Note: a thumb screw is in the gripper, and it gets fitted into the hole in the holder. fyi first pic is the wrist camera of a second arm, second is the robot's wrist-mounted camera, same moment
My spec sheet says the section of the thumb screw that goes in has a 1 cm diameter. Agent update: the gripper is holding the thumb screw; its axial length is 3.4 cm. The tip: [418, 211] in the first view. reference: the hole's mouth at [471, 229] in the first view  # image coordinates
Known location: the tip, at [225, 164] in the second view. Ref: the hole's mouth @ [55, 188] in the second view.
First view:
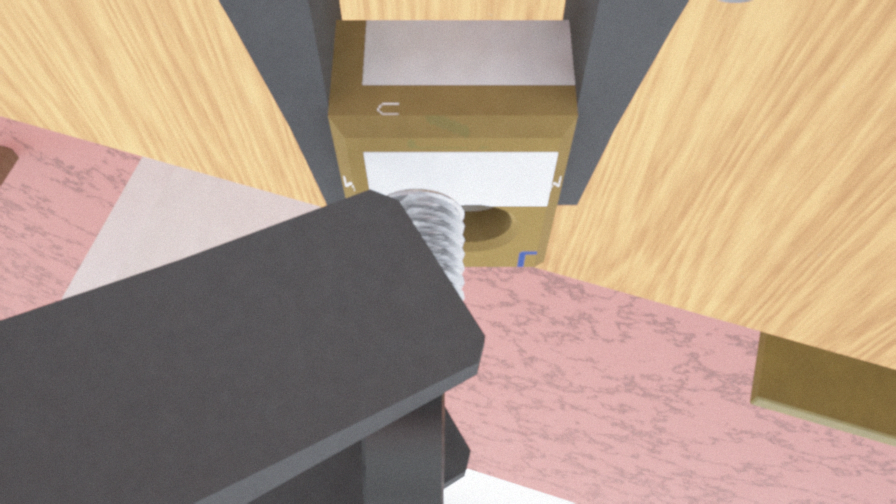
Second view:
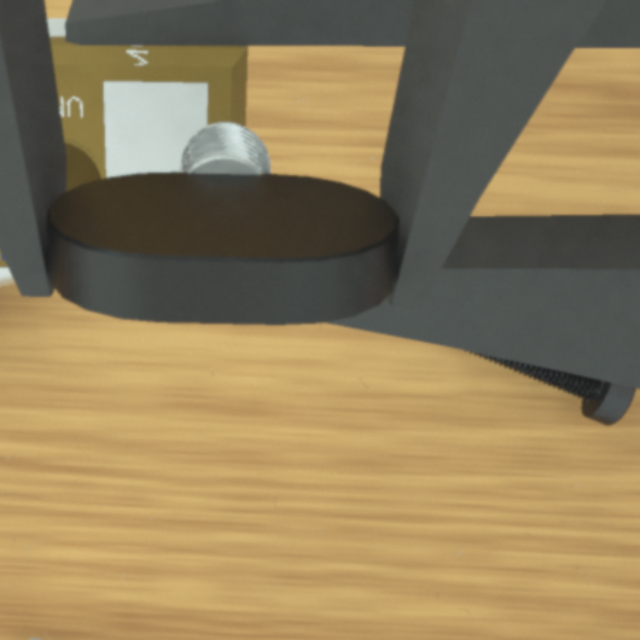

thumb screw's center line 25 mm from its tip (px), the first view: [411, 443]
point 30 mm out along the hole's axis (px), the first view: [475, 452]
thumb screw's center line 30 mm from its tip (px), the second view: [221, 273]
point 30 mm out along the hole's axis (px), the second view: [12, 294]
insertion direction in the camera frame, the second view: [0.02, -0.47, 0.88]
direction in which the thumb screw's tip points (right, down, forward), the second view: [0.02, -0.46, 0.89]
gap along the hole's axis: 9.1 mm
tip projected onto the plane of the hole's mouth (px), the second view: [225, 139]
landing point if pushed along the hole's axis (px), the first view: [419, 141]
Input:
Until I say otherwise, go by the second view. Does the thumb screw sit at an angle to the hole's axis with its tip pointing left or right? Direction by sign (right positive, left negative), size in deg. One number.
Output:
0
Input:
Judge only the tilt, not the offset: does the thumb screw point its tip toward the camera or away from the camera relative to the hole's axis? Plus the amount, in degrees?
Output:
0 deg
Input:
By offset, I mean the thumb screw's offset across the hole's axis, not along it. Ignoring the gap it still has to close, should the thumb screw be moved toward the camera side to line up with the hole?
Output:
No
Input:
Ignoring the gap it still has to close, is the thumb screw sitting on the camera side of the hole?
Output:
Yes
